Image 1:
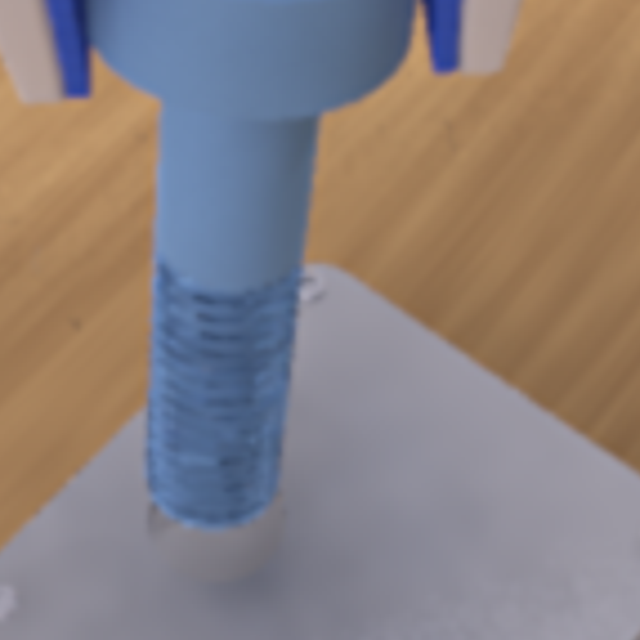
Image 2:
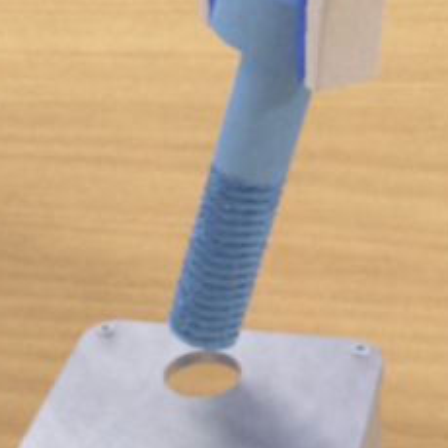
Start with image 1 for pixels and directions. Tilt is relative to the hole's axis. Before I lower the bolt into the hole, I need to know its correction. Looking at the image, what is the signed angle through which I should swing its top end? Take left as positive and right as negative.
9.5°
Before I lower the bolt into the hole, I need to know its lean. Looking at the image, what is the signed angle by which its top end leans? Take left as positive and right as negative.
-9.5°
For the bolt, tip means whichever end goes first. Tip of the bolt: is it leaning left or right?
Left.
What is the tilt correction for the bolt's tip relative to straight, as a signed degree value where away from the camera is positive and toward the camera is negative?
+16.6°
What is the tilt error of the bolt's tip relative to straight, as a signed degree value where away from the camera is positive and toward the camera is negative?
-16.6°
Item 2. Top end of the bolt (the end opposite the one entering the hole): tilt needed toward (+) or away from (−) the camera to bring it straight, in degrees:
16.6°
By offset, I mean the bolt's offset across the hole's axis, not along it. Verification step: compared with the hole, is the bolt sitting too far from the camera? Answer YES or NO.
YES
